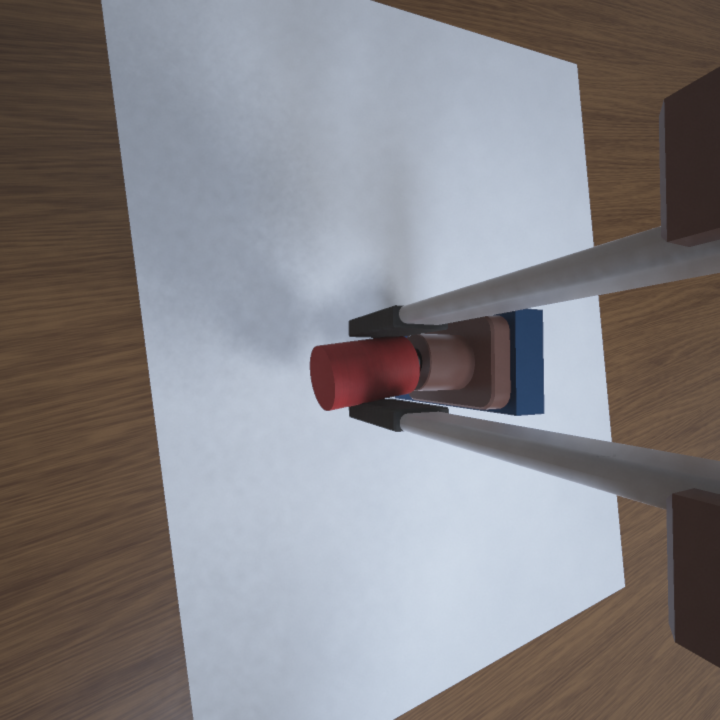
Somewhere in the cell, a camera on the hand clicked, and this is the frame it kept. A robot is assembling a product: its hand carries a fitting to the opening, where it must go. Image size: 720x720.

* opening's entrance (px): (413, 362)
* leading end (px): (414, 362)
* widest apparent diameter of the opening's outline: 27 px
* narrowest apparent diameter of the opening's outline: 15 px
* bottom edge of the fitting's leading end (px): (415, 370)
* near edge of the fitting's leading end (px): (420, 362)
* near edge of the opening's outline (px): (421, 362)
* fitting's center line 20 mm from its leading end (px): (363, 371)
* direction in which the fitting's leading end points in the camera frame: [0.89, -0.14, 0.44]
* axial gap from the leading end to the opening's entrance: 1.4 mm
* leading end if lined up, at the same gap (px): (410, 362)
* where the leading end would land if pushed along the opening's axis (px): (418, 362)
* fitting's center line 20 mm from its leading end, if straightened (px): (361, 362)

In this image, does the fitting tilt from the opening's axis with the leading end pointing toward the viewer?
no

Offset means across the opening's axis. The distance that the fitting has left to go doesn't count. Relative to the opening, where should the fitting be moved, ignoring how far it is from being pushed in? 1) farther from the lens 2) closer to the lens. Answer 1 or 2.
1

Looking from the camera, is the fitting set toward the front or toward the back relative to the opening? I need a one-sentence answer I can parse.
It is set toward the front.

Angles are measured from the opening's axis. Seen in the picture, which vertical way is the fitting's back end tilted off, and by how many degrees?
Down, 8.3°

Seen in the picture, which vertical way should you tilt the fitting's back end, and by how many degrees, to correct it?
Up, 8.3°
